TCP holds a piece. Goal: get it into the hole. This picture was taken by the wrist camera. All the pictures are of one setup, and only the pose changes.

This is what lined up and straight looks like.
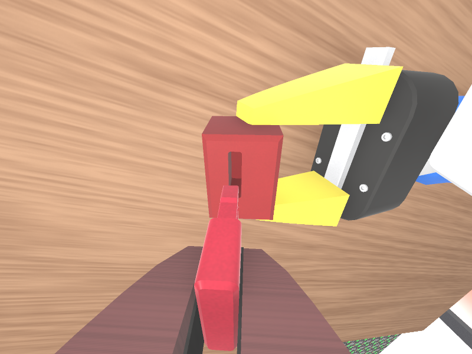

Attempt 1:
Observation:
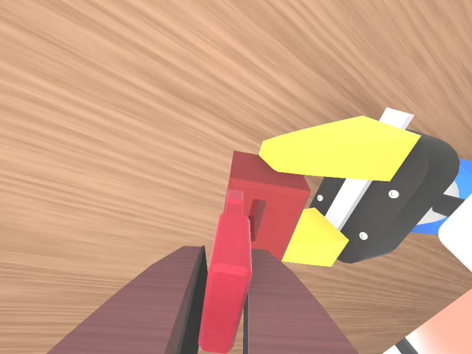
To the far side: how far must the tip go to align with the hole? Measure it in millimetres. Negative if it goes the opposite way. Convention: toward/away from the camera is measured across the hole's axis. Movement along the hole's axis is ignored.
13.0
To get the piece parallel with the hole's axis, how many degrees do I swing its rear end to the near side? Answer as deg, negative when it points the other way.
-6
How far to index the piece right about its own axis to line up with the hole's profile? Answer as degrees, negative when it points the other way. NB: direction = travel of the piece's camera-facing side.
1
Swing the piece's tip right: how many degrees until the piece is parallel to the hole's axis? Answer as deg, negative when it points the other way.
1
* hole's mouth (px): (254, 221)
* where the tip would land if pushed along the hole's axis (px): (233, 196)
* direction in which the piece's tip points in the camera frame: [0.04, -0.41, 0.91]
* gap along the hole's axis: 11.6 mm

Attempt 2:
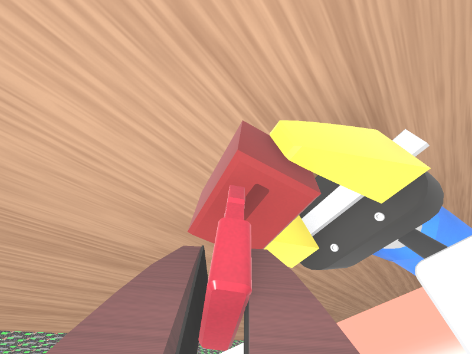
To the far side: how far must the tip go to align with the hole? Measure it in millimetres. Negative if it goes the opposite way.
1.8
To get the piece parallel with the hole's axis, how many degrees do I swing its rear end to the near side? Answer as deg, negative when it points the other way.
-3
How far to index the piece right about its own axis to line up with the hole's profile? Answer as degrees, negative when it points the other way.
19
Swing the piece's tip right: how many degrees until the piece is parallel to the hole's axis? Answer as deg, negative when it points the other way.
2
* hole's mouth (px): (245, 208)
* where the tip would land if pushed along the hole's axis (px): (233, 203)
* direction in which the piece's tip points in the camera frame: [0.05, -0.52, 0.85]
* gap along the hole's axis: 3.5 mm

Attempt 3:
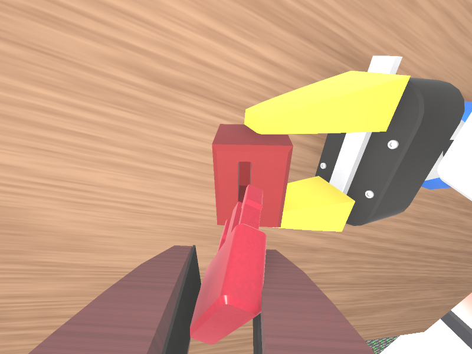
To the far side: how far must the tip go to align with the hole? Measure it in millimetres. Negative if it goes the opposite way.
5.7
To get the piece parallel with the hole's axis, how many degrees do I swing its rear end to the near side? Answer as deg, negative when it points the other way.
5
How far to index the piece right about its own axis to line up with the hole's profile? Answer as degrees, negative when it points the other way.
-23
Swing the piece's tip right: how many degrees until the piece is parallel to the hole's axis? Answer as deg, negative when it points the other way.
-7
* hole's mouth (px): (244, 185)
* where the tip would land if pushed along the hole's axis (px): (244, 174)
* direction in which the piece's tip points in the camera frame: [0.17, -0.59, 0.79]
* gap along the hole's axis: 22.4 mm

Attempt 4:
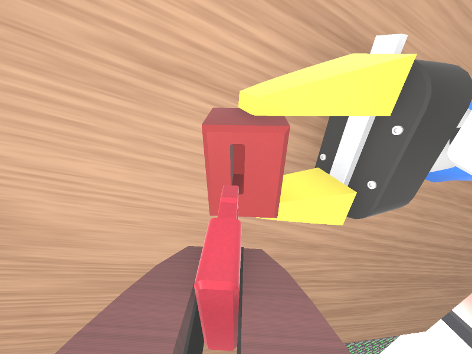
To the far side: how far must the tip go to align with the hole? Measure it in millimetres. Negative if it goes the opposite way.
-5.3
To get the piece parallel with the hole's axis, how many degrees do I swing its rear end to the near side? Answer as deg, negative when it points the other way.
0
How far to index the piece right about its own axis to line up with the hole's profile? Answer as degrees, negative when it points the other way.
0
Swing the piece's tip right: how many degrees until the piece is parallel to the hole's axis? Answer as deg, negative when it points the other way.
0
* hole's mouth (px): (237, 170)
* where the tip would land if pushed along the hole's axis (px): (234, 181)
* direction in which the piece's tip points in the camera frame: [0.05, -0.52, 0.85]
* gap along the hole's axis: 19.0 mm

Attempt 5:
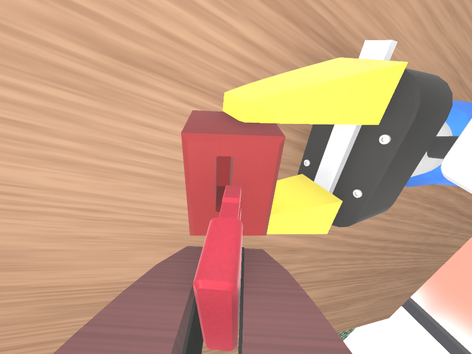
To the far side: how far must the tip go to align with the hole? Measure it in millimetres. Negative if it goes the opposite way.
-6.5
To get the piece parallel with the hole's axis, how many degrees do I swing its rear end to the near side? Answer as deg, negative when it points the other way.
-1
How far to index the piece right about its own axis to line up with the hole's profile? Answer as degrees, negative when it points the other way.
3
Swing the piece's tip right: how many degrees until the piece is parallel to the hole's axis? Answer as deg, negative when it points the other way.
-8
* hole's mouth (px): (223, 186)
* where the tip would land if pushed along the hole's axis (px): (233, 200)
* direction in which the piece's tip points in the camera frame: [0.09, -0.52, 0.85]
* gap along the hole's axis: 5.6 mm

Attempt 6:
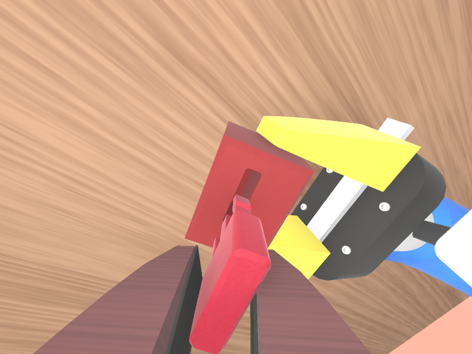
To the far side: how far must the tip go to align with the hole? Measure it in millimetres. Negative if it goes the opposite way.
-8.4
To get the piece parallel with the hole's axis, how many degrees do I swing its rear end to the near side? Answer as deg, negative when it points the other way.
-7
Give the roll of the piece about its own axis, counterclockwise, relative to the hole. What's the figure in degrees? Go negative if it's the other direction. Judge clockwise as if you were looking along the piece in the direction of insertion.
-1
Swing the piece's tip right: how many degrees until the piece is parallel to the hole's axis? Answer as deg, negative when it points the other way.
1
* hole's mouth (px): (241, 199)
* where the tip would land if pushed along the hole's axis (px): (231, 218)
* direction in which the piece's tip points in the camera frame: [0.00, -0.29, 0.96]
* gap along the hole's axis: 2.0 mm

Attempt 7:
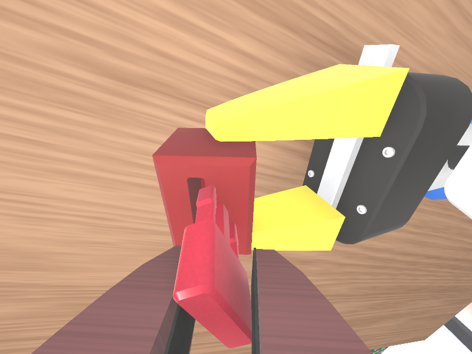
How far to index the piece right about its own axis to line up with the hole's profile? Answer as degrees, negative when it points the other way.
21
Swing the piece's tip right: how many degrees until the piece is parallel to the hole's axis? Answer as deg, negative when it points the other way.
7
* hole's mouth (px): (198, 206)
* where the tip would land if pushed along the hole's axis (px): (219, 207)
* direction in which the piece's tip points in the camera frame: [-0.08, -0.54, 0.84]
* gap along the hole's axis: 1.1 mm
